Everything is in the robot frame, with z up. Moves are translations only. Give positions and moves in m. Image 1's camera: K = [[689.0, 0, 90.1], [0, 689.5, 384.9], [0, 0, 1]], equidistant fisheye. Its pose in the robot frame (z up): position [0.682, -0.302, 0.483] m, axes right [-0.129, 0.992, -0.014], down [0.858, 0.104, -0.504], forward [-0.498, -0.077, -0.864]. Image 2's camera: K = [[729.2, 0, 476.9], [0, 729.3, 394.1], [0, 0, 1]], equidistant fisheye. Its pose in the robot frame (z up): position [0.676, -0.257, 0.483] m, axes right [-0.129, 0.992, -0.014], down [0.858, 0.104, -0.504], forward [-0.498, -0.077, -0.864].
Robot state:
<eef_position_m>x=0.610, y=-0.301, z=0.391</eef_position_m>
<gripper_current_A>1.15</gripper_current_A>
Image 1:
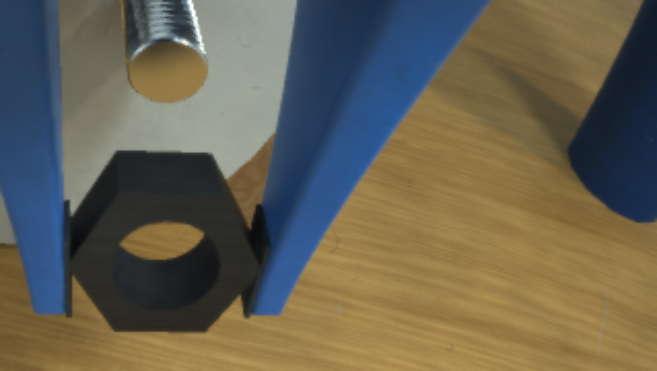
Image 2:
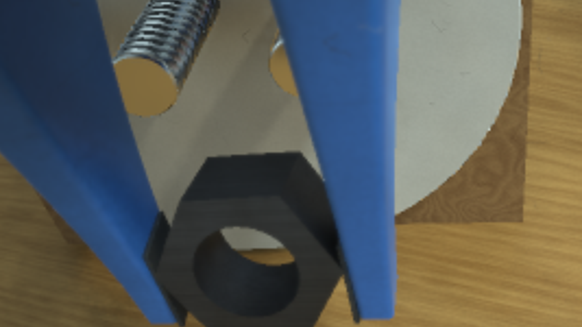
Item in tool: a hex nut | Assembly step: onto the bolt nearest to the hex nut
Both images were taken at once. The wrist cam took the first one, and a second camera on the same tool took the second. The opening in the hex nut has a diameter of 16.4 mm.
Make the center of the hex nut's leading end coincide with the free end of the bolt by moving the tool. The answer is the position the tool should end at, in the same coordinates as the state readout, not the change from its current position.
x=0.578, y=-0.302, z=0.399
